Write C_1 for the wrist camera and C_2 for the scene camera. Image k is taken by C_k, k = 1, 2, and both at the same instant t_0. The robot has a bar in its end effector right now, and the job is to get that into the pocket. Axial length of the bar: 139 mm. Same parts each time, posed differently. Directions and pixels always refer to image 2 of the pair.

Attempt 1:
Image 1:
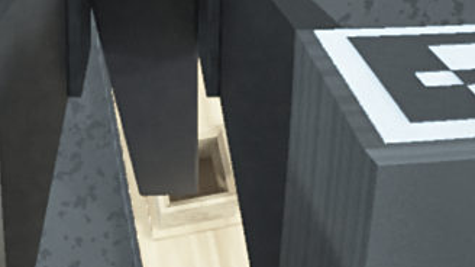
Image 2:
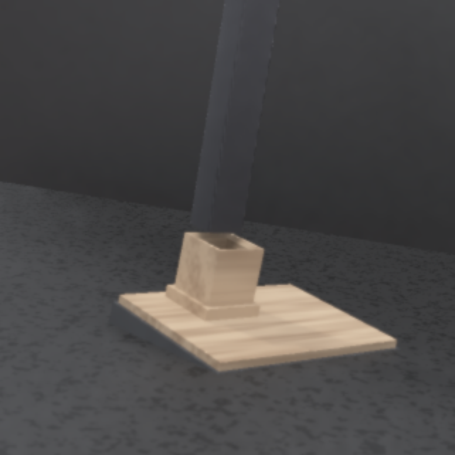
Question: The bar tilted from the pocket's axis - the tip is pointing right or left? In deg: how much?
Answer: 2° right

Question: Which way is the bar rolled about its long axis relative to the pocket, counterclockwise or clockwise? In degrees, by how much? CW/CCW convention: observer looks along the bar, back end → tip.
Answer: 9° clockwise

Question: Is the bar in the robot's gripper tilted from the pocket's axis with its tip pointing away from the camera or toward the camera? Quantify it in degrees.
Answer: 3° toward

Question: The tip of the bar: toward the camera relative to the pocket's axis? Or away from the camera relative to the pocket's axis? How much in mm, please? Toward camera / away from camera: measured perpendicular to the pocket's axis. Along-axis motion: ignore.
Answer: 5.6 mm away

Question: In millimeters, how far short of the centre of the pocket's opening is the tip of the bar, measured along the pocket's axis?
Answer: 2.7 mm

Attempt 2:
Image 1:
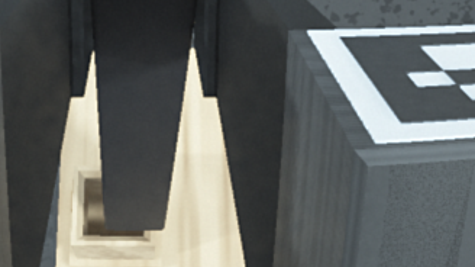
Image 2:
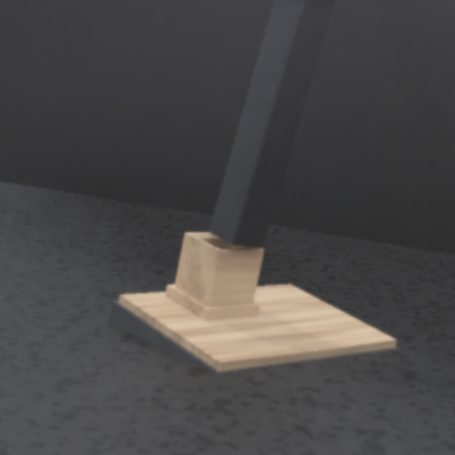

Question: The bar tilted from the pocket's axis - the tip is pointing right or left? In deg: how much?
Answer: 5° left

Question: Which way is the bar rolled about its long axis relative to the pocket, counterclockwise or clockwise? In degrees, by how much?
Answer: 0°

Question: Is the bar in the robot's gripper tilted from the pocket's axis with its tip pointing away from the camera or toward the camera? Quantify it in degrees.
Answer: 3° toward

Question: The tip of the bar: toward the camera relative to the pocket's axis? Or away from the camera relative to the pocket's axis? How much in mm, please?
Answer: 3.8 mm toward

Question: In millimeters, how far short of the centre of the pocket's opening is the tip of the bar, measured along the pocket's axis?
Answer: 2.1 mm

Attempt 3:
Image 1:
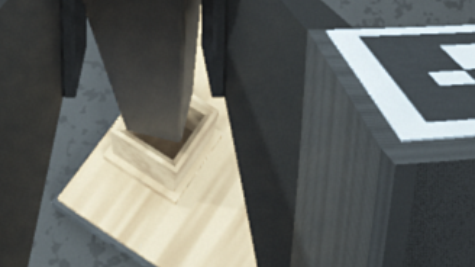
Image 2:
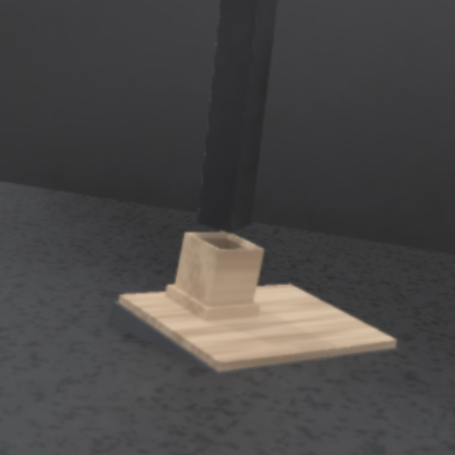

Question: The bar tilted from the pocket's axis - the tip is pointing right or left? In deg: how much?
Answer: 4° right

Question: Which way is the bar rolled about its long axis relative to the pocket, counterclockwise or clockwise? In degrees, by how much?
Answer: 20° counterclockwise

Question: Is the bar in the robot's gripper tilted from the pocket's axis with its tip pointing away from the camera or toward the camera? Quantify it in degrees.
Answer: 9° away

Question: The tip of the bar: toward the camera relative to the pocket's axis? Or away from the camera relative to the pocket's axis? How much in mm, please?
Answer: 1.5 mm away

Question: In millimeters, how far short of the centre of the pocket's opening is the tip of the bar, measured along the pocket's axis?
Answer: 6.4 mm

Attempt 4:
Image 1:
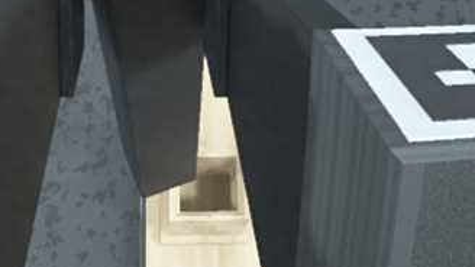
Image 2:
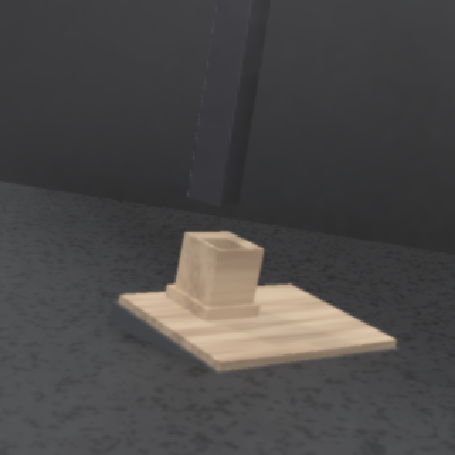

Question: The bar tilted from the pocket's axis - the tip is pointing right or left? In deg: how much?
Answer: 2° right

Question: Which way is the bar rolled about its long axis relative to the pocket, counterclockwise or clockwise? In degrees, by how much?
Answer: 20° counterclockwise

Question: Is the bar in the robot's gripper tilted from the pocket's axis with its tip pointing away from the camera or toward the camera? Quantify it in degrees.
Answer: 1° toward

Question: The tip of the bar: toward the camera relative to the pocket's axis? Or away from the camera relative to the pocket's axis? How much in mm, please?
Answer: 11.6 mm away

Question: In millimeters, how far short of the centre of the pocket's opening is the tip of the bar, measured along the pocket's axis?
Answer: 11.7 mm

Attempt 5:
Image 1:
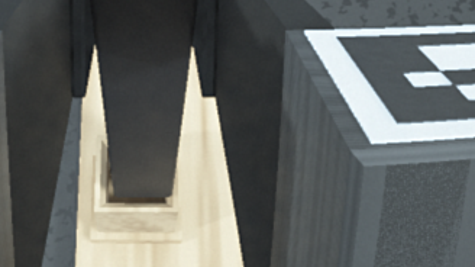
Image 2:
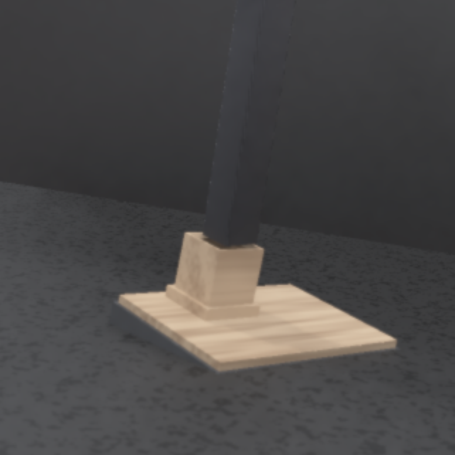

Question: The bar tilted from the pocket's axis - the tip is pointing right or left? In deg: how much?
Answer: 2° right

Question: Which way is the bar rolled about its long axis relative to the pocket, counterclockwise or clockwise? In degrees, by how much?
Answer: 0°

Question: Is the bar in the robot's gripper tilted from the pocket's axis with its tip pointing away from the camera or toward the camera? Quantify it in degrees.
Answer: 2° away

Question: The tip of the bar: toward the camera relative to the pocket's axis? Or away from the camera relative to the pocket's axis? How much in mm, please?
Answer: 0.8 mm toward

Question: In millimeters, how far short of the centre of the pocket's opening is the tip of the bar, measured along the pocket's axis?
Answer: 1.3 mm

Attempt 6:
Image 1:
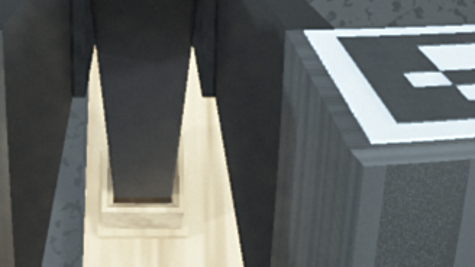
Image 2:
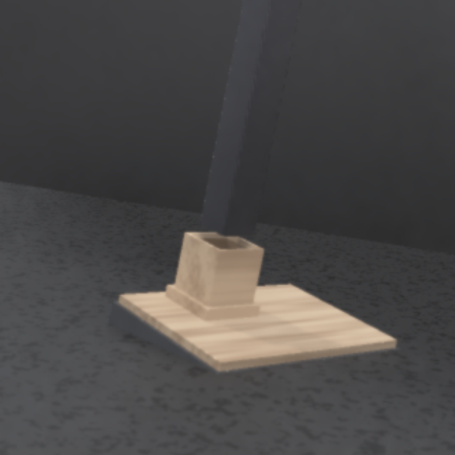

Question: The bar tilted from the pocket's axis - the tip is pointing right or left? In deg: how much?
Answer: 0°

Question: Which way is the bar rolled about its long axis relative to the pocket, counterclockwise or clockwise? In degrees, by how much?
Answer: 0°

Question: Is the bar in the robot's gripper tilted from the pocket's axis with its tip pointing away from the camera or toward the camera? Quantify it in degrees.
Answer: 0°

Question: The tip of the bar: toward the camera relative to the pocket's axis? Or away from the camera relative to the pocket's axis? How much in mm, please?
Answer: 0.0 mm

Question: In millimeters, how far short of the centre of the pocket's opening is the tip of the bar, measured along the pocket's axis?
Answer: 4.2 mm
